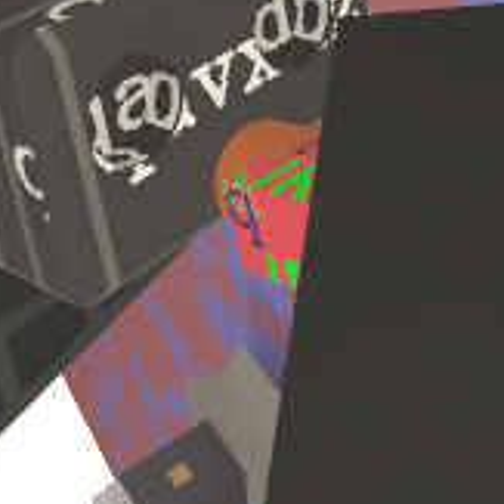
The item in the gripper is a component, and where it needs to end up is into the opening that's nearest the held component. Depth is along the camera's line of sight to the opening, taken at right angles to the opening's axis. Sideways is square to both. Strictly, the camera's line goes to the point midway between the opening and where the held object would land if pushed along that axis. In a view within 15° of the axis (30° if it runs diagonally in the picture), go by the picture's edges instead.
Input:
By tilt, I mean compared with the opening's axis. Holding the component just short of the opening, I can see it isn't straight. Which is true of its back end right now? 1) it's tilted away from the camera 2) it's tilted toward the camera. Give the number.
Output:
2
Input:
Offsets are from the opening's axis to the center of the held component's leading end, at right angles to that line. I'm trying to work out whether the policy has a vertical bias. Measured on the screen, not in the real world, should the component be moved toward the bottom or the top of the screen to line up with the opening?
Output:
Top
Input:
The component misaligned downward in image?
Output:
Yes
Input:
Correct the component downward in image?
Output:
No
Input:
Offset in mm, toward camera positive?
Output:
-2 mm
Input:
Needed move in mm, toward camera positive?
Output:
2 mm
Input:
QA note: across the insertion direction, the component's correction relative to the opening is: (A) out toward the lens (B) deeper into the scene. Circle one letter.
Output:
A
